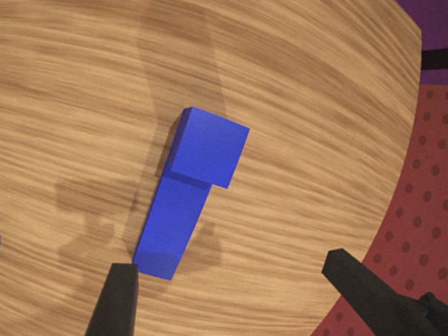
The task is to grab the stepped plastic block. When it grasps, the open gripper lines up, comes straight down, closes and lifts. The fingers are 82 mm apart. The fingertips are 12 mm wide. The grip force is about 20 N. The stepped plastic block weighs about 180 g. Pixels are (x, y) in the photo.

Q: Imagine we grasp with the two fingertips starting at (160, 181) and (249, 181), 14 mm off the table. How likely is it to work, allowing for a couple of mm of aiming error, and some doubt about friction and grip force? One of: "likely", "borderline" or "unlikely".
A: borderline
